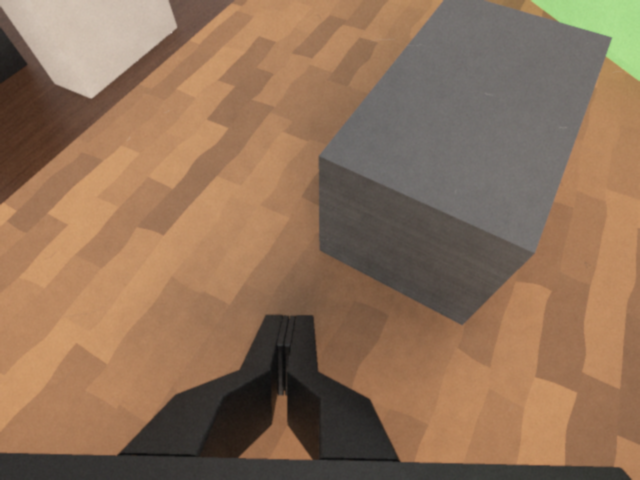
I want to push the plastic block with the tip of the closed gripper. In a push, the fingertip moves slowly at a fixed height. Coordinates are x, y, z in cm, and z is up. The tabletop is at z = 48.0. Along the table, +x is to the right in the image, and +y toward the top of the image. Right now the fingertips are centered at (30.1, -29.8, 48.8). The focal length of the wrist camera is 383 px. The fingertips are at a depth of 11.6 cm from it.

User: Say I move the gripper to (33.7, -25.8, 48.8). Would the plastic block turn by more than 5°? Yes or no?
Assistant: No
